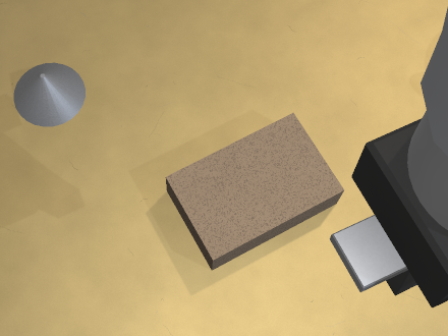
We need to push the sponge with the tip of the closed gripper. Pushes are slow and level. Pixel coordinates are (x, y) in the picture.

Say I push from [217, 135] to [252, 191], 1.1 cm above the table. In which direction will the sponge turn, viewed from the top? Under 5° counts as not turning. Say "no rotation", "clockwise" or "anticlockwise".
no rotation
